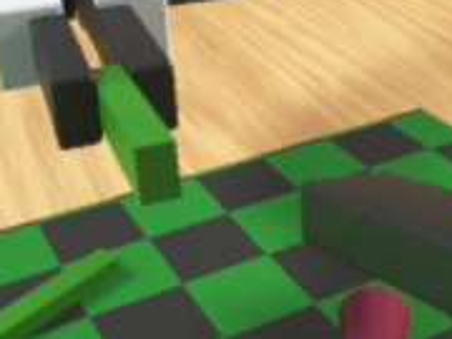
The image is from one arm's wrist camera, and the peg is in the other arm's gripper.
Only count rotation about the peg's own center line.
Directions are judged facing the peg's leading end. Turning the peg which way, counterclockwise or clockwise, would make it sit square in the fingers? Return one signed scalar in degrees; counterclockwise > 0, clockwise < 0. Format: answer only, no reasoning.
0

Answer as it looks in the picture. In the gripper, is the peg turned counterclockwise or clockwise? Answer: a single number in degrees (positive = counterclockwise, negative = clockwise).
0

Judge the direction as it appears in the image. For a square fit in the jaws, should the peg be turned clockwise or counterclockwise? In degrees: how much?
0 deg

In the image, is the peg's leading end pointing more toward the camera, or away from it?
Toward
